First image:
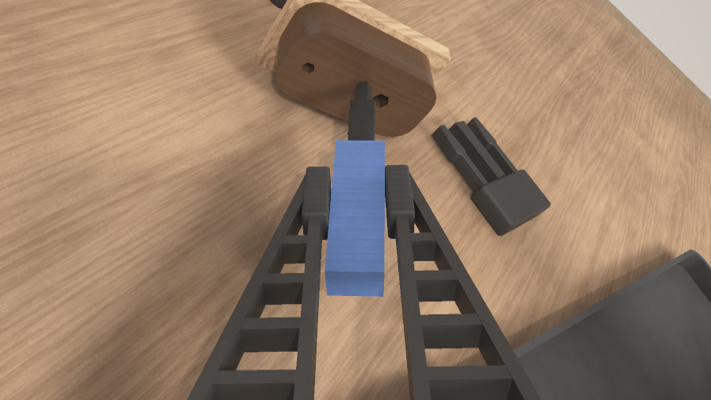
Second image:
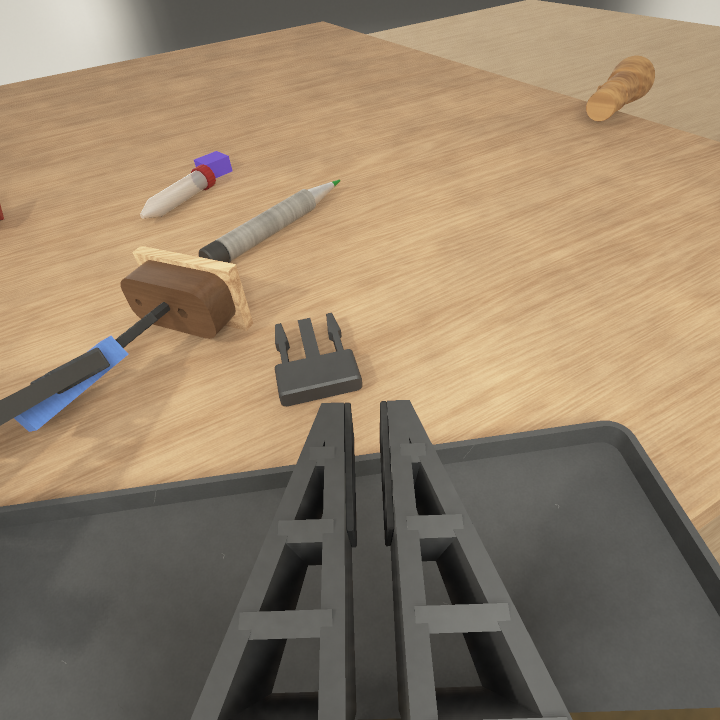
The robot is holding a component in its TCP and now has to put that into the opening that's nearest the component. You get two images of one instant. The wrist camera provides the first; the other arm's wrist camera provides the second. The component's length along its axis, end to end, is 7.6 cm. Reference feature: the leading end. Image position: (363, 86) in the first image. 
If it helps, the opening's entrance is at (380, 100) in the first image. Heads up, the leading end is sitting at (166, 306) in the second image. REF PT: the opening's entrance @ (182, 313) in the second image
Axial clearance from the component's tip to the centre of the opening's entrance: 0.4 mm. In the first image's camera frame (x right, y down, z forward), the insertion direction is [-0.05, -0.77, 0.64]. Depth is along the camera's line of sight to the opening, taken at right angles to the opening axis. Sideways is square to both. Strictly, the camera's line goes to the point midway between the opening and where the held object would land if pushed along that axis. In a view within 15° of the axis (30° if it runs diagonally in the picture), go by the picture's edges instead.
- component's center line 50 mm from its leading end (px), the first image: (358, 203)
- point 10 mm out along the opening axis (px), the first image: (382, 121)
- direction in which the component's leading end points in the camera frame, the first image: [0.04, -0.74, 0.67]
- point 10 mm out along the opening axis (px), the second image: (168, 326)
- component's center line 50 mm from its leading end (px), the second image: (78, 376)
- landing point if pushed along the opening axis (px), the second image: (166, 305)
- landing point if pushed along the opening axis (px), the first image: (363, 85)
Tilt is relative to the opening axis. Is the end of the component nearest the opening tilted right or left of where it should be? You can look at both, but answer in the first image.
right
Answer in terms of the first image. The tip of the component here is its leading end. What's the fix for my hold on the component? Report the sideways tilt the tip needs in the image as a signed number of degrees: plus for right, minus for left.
-4°
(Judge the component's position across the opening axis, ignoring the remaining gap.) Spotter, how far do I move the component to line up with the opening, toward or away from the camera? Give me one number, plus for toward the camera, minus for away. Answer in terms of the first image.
-7.1 mm
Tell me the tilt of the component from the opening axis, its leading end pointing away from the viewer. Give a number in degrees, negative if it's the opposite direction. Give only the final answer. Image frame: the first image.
3
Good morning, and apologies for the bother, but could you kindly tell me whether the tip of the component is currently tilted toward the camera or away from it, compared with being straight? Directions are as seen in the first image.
Away
